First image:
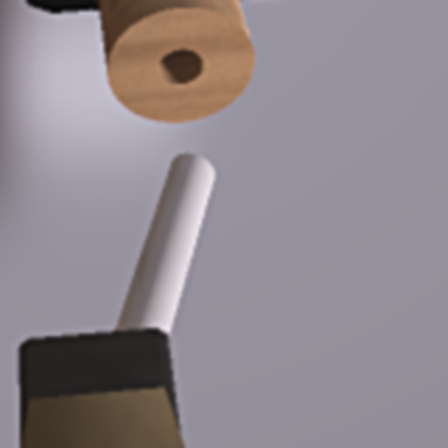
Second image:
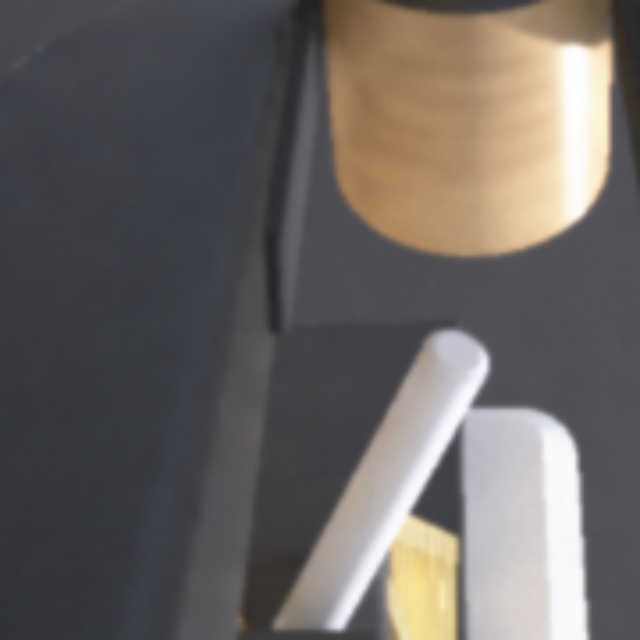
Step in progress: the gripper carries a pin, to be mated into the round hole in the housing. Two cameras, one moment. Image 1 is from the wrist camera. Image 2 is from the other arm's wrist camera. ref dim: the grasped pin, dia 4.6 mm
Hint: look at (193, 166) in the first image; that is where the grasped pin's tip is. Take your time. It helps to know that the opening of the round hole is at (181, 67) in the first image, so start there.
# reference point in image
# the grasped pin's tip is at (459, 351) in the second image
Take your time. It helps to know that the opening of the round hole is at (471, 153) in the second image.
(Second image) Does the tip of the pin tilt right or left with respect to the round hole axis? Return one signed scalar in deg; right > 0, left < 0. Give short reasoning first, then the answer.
Tip at (459, 351)
30 mm back along its center line: (318, 606)
If it were straight, that would be at (467, 612)
The difference has a component of 147.8 px left
At about 13.23 px/mm, that's 147.8 / 13.23 = 11.2 mm
Its back end leans asin(11.2 / 30) = 22° that way, so its tip points right
Answer: 22
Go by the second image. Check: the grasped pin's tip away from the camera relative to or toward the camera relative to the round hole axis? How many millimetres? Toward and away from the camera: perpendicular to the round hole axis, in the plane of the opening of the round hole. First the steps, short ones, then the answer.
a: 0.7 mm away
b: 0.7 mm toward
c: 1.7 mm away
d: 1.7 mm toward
The second image: tip at (459, 351), round hole at (471, 153)
The first image: tip at (193, 166), round hole at (181, 67)
Let g be the gap along the axis, d the offset away from the second image's camera, and s the offset to the right in the second image
s ≈ -1.1 mm
In the second image it looks 13.3 mm out along the axis: 0.71 g - 0.71 d = 13.3
In the first image it looks 10.0 mm out along the axis: 0.67 g + 0.73 d + 0.12 s = 10.0
Solving: g = 17.0 mm, d = -1.7 mm
Answer: d
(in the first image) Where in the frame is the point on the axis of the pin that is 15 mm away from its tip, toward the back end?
(157, 283)
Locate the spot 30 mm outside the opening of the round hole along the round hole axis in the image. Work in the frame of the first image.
(227, 284)
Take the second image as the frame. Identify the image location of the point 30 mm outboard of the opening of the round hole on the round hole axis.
(478, 450)
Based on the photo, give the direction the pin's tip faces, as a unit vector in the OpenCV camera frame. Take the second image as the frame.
[0.36, -0.76, -0.54]
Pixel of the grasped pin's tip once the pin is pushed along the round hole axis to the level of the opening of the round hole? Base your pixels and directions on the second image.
(453, 174)
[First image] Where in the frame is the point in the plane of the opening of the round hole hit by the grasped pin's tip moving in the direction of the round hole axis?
(171, 56)
